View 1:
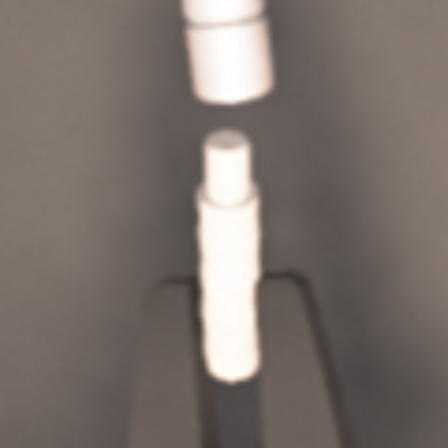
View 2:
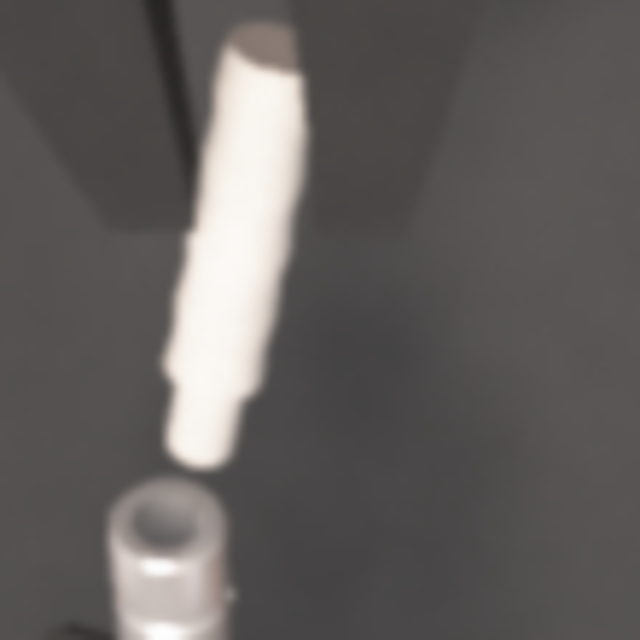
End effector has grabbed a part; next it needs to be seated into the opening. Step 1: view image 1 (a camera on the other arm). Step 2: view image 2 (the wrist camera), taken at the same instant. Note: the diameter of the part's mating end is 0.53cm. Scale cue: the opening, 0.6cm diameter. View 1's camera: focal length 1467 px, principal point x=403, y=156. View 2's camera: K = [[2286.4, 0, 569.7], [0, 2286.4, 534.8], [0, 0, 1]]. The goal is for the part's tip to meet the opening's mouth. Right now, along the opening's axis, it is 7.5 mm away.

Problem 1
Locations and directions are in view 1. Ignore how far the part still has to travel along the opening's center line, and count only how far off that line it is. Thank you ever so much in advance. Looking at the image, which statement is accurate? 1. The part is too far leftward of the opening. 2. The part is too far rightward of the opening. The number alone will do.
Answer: 1

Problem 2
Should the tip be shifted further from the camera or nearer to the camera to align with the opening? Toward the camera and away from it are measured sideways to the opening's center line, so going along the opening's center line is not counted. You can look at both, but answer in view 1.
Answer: Nearer

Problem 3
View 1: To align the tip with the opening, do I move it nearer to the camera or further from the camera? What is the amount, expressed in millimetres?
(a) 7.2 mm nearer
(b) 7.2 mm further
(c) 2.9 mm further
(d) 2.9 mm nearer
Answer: d

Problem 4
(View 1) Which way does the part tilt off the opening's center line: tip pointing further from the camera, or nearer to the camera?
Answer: Nearer

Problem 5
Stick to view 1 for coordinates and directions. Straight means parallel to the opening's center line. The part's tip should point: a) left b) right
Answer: a
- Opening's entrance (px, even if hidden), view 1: x=235, y=89
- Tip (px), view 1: x=226, y=141
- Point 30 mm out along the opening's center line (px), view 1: x=263, y=309
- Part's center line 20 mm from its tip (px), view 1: x=230, y=266
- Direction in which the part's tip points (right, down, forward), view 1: [0.04, -0.83, -0.55]
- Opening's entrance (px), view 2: x=167, y=521
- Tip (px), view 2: x=199, y=445
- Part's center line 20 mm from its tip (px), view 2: x=239, y=243
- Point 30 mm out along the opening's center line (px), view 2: x=150, y=272
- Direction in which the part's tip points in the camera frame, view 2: [-0.25, 0.74, 0.62]
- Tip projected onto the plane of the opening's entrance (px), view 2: x=202, y=501
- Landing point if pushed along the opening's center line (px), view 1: x=219, y=85

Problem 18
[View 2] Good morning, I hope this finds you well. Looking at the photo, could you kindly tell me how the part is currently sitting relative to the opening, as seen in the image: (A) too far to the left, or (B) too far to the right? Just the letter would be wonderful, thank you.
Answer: B

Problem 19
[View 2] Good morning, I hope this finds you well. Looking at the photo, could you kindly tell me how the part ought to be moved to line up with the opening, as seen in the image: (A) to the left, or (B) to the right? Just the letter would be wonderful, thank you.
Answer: A

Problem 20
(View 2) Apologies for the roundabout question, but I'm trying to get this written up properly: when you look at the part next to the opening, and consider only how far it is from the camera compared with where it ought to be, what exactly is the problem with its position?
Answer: It's too far from the camera

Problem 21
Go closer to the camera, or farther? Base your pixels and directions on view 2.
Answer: Closer.
